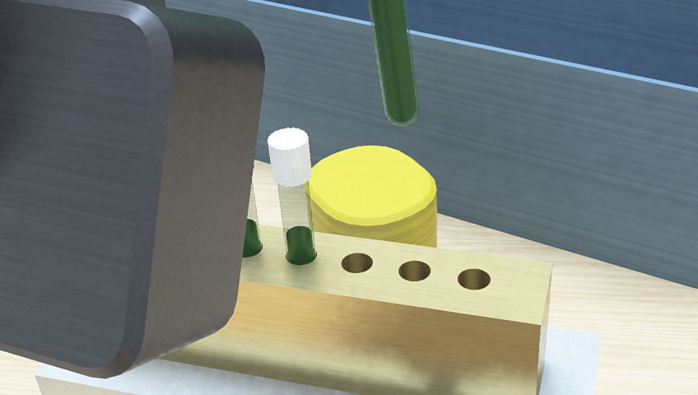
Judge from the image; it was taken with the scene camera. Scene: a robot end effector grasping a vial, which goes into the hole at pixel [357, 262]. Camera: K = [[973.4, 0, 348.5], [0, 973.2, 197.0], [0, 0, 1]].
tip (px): (404, 123)
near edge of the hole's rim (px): (357, 273)
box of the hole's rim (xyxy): [341, 252, 372, 273]
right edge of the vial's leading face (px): (411, 122)
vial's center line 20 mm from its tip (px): (393, 48)
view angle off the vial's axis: 60°
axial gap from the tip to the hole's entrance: 49 mm
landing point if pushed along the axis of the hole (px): (409, 276)
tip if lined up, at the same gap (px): (346, 112)
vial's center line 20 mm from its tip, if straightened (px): (401, 49)

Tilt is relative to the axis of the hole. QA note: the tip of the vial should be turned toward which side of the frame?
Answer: Left

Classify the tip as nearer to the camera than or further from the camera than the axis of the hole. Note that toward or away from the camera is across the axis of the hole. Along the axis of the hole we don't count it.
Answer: nearer

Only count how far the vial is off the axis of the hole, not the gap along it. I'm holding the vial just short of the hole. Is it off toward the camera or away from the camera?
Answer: It's off toward the camera.
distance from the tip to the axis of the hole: 16 mm
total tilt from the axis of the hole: 6°
